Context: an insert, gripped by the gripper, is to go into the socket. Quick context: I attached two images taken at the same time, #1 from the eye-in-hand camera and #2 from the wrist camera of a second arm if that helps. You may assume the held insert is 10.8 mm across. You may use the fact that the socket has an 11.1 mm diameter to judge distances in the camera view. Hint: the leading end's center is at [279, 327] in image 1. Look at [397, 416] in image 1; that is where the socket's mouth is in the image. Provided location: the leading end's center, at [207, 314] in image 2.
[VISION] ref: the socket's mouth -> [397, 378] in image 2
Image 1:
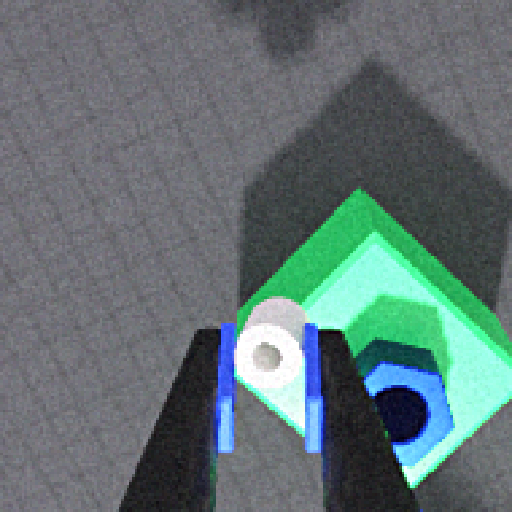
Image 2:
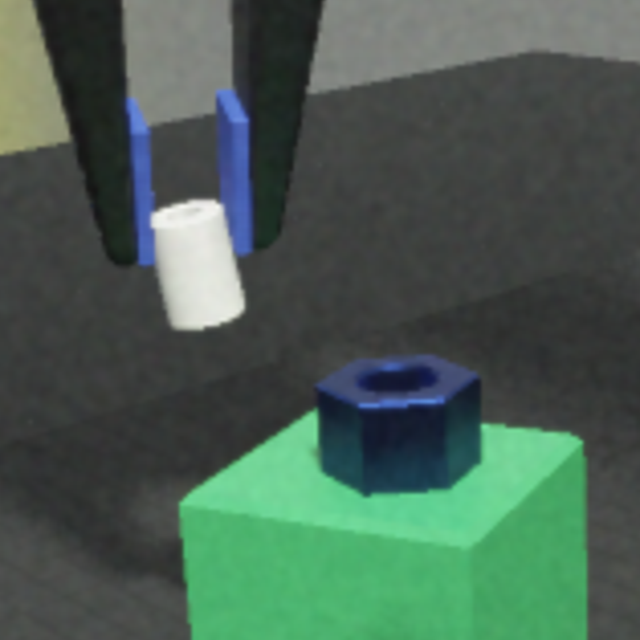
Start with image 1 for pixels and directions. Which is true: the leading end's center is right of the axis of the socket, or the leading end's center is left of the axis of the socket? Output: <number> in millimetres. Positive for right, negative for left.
-18.1
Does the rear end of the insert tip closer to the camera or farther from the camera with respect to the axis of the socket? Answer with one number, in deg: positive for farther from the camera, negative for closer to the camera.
-2
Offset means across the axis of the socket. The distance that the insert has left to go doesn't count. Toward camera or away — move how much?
22.6 mm away from the camera.
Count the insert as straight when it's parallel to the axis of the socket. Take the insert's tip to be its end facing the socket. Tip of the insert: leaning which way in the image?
Right
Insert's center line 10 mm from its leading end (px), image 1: [271, 347]
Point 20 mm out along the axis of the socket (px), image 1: [410, 464]
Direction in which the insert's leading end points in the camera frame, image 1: [0.14, -0.32, 0.94]
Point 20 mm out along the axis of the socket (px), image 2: [389, 234]
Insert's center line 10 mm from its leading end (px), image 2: [191, 246]
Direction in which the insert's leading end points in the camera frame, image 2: [0.18, 0.92, 0.34]
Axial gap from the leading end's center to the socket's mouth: 6.6 mm
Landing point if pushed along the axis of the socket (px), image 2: [211, 359]
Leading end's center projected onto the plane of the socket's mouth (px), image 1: [278, 315]
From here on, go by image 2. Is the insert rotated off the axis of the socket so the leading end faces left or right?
Right
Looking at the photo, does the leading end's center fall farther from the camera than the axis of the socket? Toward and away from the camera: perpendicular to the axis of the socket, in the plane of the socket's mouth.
Yes
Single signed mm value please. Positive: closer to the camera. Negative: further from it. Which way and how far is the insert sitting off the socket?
-14.2
